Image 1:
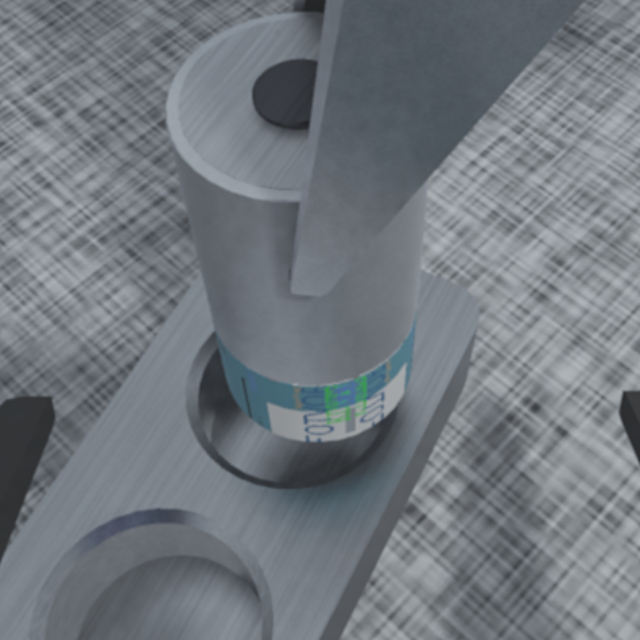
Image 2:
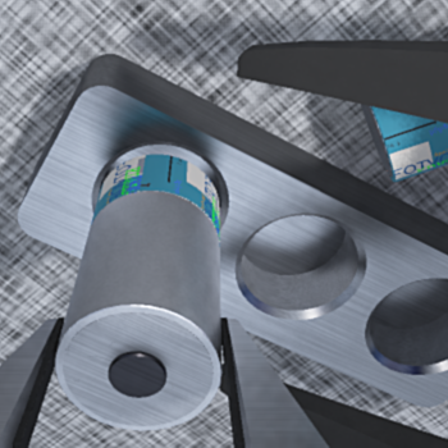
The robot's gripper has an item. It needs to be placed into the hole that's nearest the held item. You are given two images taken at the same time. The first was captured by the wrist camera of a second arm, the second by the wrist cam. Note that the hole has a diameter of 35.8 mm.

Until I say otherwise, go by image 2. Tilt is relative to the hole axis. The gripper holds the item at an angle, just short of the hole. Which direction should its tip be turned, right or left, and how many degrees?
Left, 2.4 degrees
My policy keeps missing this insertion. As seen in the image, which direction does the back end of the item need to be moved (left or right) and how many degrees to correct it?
Right, 2.4 degrees
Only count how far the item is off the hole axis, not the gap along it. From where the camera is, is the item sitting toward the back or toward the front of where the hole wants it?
front
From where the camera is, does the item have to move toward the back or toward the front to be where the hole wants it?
back
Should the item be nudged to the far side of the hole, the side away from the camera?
Yes
